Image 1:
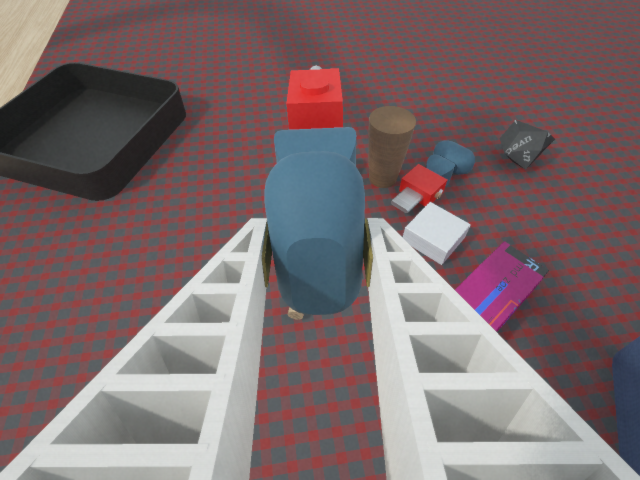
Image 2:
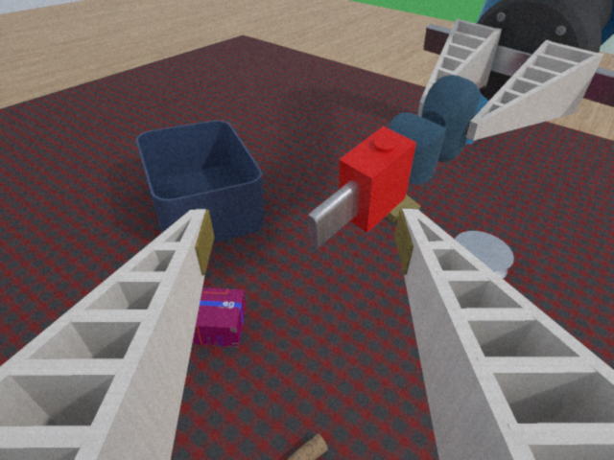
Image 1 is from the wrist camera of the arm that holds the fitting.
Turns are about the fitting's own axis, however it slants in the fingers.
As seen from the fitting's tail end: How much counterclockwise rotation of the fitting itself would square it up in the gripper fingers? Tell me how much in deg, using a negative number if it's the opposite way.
-3
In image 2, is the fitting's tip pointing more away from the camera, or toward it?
Toward
